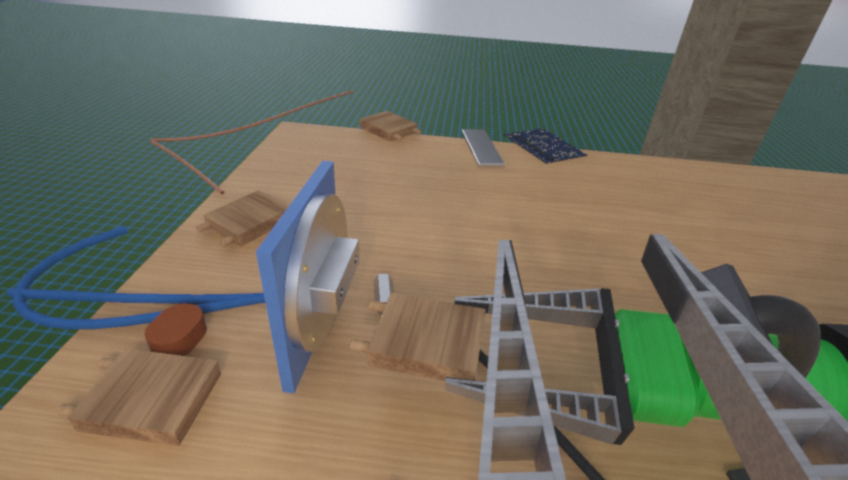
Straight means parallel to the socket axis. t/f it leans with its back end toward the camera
true

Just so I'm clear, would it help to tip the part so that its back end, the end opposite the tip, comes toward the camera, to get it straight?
No

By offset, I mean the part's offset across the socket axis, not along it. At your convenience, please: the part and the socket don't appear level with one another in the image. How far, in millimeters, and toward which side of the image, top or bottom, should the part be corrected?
Toward the top, 27.8 mm

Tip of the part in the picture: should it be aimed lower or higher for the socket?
lower
